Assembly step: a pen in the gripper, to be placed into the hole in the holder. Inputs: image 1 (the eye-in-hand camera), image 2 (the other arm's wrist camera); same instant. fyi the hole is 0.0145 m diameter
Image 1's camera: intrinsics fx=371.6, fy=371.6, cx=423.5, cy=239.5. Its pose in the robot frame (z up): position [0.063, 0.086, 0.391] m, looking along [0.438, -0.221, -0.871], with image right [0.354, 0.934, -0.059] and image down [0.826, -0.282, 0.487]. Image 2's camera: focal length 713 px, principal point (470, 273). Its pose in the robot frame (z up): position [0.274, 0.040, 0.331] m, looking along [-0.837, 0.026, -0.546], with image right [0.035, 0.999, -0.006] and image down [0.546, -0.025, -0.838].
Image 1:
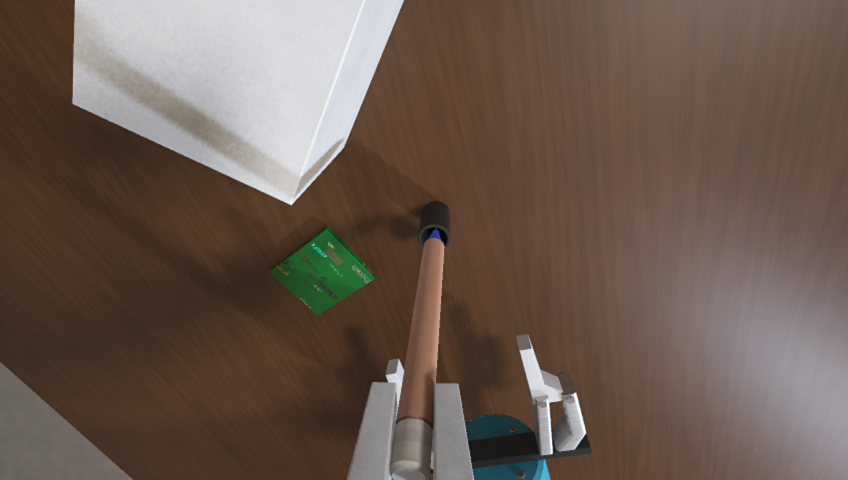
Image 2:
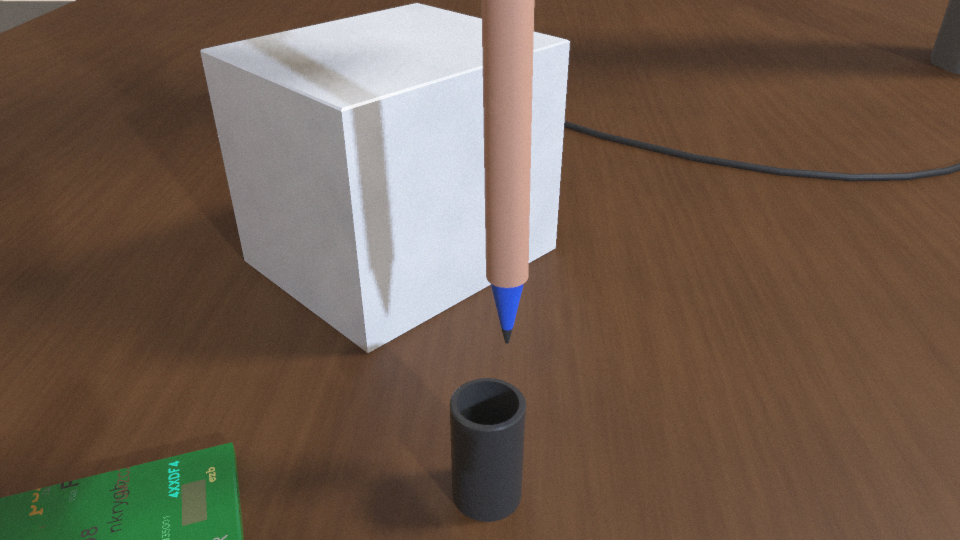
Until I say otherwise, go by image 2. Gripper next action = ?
Shift the pen 4.2 mm left and 10.6 mm toward the camera. Then slide it straight in.
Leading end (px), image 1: (436, 228)
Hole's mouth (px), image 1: (434, 239)
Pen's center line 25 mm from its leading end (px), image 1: (433, 254)
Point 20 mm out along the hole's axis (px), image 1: (432, 258)
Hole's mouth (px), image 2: (487, 402)
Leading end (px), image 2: (507, 342)
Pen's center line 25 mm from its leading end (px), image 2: (507, 251)
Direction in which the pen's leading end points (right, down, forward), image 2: [0.03, 0.84, 0.54]
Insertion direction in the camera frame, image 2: [0.01, 0.84, 0.55]
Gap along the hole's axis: 9.2 mm
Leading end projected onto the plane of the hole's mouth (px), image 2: (506, 372)
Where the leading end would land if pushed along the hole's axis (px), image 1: (436, 220)
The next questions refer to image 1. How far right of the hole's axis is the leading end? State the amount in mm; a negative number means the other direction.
0.6
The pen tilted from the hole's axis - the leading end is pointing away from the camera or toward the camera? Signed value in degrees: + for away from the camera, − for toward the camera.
0
